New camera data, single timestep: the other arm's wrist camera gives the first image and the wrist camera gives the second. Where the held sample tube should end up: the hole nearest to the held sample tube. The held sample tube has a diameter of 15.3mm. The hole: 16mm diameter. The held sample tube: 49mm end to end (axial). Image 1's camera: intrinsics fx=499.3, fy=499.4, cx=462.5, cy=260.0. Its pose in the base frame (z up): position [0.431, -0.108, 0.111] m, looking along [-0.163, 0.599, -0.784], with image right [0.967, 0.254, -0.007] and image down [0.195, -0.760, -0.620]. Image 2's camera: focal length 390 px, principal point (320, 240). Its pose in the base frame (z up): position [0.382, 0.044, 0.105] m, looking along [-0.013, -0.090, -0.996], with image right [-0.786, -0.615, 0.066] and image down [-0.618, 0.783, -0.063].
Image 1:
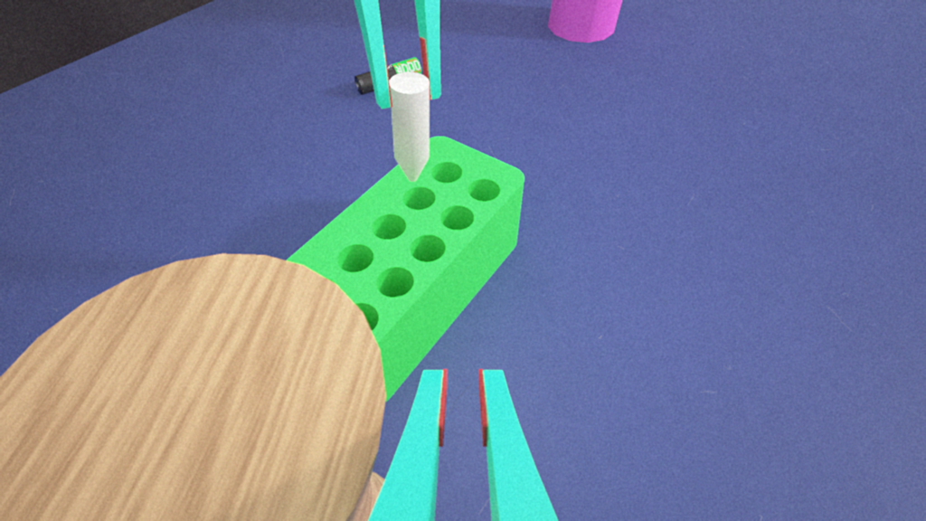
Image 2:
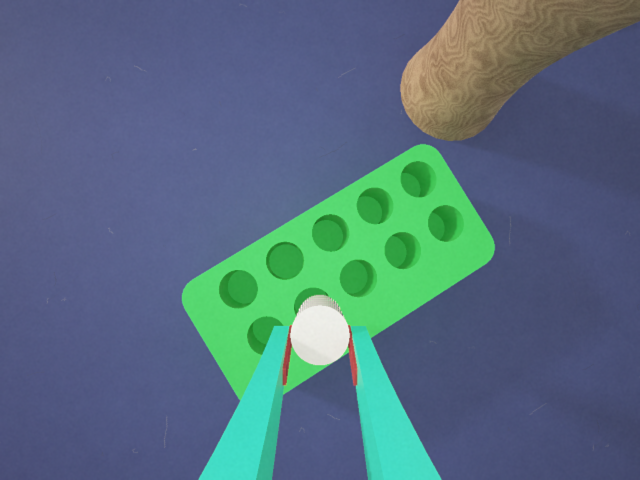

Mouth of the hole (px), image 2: (313, 306)
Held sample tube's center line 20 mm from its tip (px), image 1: (411, 143)
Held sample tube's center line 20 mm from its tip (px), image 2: (320, 319)
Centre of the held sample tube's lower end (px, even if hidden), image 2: (320, 312)
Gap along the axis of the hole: 12.4 mm
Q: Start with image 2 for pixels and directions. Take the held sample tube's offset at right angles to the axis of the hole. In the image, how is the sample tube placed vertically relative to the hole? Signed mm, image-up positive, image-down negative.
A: -0.7 mm
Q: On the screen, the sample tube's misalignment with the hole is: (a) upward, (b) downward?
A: (b) downward
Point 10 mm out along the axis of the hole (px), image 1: (417, 182)
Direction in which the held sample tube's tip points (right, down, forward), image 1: [-0.05, 0.64, 0.77]
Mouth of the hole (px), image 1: (419, 198)
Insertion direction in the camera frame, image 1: [0.01, 0.62, 0.78]
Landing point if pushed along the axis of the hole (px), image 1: (414, 198)
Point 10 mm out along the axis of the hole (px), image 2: (314, 309)
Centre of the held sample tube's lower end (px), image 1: (412, 179)
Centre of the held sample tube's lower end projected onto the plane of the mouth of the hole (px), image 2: (318, 308)
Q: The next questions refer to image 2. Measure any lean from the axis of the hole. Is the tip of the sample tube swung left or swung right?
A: It's swung right.
